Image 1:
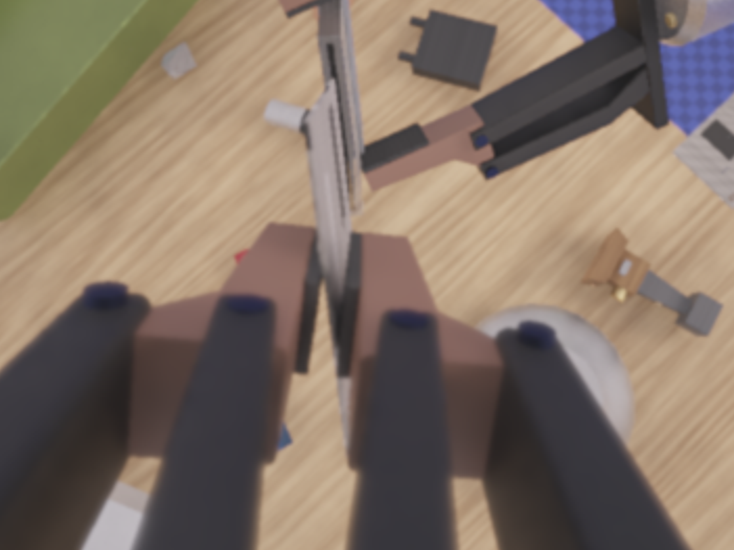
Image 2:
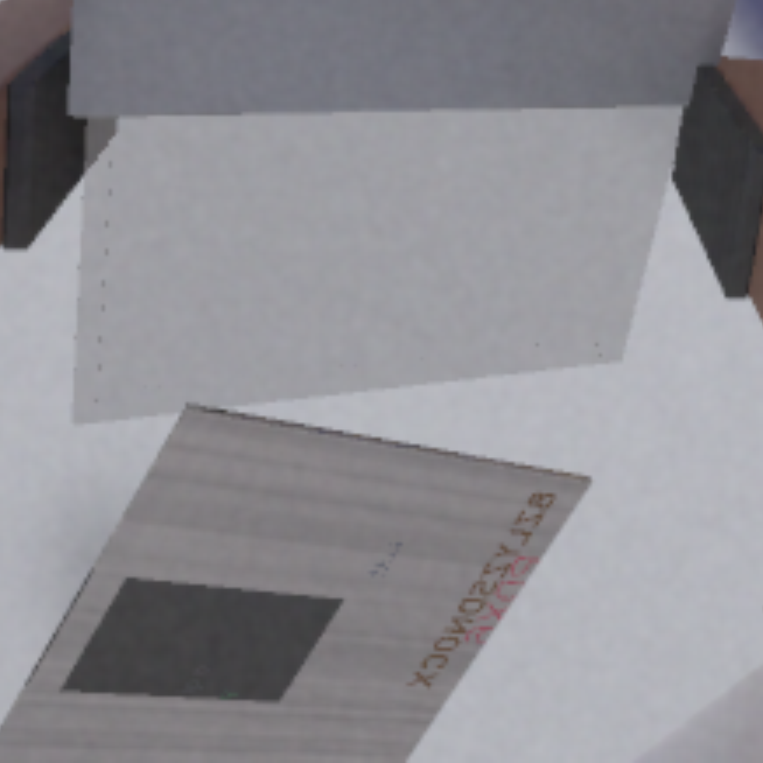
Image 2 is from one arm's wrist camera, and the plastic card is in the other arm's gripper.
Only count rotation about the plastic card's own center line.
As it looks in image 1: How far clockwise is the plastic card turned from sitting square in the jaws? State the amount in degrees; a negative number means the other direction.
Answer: -13
